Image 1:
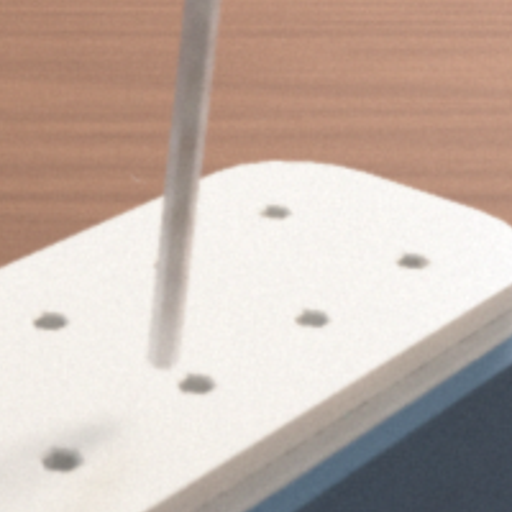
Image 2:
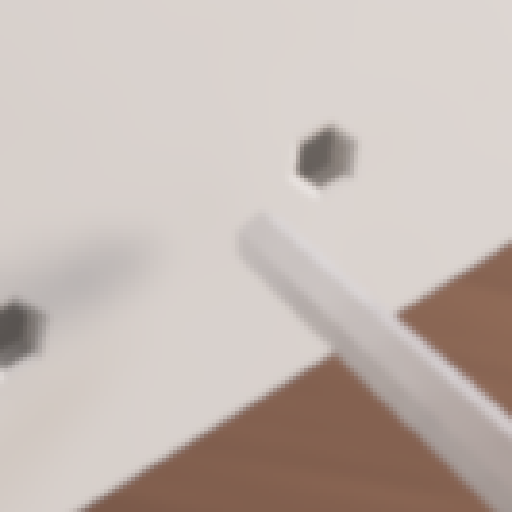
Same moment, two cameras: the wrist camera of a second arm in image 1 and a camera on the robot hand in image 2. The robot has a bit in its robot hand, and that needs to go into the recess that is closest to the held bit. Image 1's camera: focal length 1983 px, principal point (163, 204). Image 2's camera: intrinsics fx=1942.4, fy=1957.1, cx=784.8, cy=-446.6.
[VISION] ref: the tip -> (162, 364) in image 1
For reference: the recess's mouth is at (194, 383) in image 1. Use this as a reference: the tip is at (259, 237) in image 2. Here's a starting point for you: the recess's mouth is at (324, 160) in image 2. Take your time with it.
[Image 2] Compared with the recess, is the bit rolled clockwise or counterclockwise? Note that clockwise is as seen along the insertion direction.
Counterclockwise

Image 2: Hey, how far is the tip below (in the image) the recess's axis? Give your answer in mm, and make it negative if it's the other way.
2.8

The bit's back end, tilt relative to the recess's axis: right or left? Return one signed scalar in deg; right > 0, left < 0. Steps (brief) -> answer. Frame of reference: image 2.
Tip at (259, 237)
30 mm back along its center line: (463, 426)
If it were straight, that would be at (451, 393)
The difference has a component of 13.3 px right
At about 20.47 px/mm, that's 13.3 / 20.47 = 0.6 mm
Its back end leans asin(0.6 / 30) = 1° that way, so its tip points left
=> 1

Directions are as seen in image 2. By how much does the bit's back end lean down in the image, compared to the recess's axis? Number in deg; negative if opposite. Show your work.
Tip at (259, 237)
30 mm back along its center line: (463, 426)
If it were straight, that would be at (451, 393)
The difference has a component of 36.1 px down in the image
At about 22.06 px/mm, that's 36.1 / 22.06 = 1.6 mm
Its back end leans asin(1.6 / 30) = 3° that way, so its tip points up in the image
=> 3
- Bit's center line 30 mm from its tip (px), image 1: (194, 77)
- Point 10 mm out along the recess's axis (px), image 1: (200, 294)
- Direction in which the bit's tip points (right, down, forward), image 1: [-0.10, 0.90, 0.43]
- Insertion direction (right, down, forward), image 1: [-0.05, 0.92, 0.40]
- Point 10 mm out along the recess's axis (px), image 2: (379, 195)
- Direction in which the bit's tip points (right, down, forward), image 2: [-0.55, 0.00, 0.84]
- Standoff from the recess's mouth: 4.8 mm
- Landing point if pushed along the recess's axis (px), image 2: (236, 218)
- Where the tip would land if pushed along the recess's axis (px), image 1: (159, 407)

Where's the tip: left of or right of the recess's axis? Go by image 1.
Left

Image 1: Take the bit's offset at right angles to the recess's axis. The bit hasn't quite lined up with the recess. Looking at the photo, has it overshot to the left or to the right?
It has overshot to the left.
